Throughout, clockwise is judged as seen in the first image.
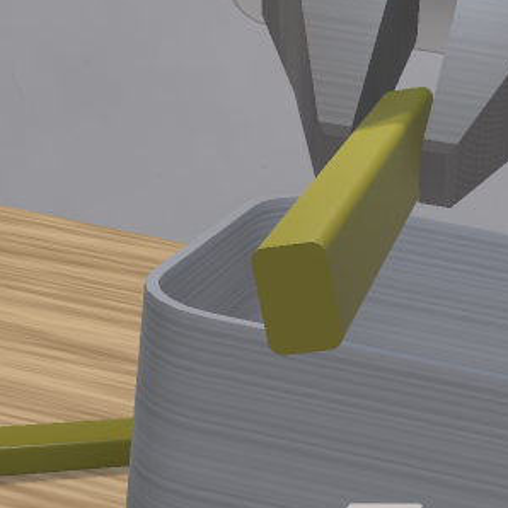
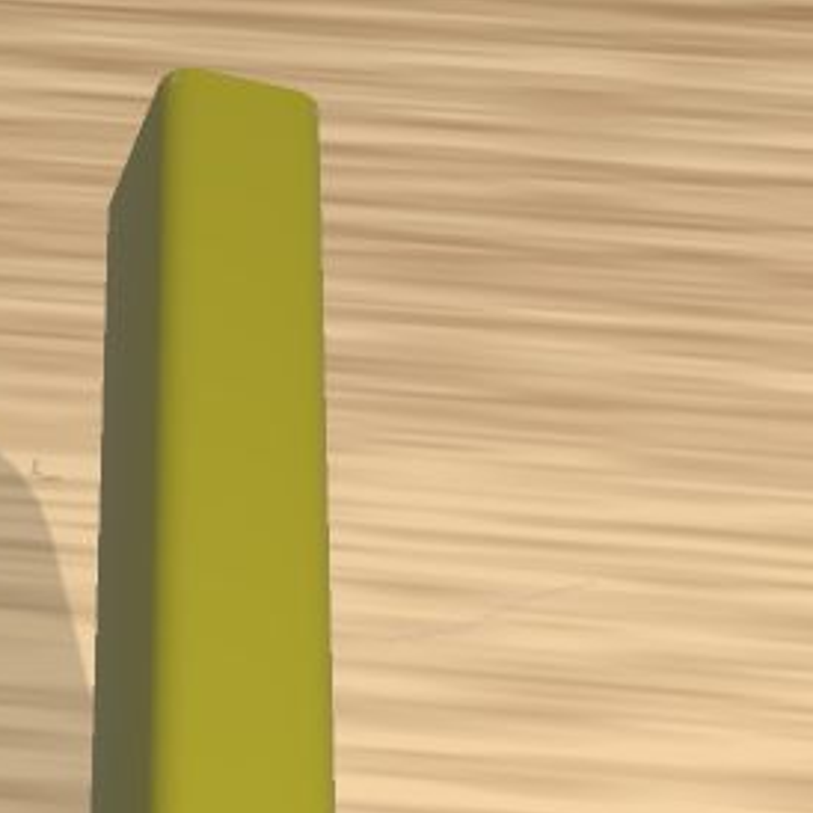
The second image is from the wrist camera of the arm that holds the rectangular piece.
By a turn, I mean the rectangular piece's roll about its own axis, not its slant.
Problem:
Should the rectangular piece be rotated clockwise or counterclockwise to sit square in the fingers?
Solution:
clockwise
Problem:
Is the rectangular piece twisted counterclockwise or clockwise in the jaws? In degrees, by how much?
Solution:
counterclockwise, 17.5 degrees
